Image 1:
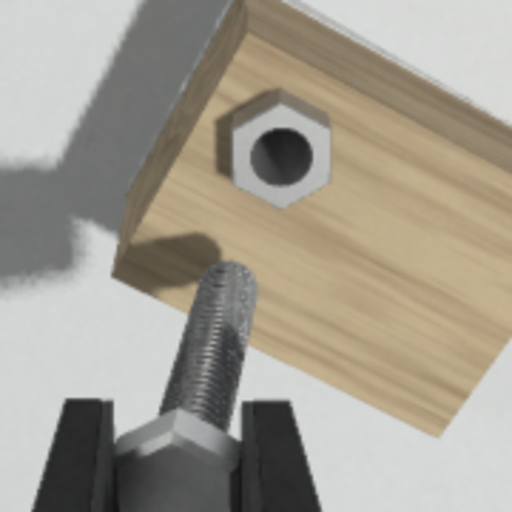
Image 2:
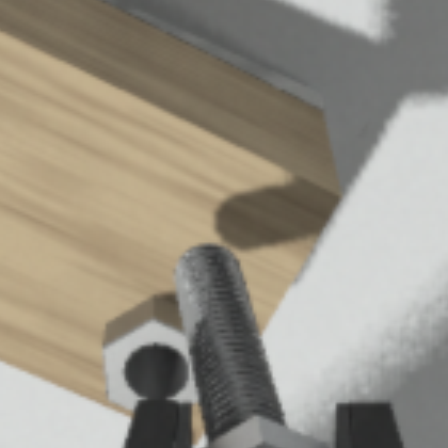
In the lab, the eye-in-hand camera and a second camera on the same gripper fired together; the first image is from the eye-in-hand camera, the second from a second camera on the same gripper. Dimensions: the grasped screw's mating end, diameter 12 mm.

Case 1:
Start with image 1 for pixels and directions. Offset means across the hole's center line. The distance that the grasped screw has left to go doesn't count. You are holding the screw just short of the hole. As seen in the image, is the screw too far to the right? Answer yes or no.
No
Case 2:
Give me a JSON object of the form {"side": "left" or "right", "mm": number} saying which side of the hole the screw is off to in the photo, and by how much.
{"side": "left", "mm": 11.3}
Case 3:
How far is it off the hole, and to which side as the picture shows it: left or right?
11.3 mm to the left
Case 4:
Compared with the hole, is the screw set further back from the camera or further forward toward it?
Further back
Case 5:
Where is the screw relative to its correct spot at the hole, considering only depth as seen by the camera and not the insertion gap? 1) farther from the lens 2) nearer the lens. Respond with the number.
1
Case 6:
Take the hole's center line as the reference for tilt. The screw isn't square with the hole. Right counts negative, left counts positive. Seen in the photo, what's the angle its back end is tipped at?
6°
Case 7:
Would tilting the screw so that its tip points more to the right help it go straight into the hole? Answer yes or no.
no
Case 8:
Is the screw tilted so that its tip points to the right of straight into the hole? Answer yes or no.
yes
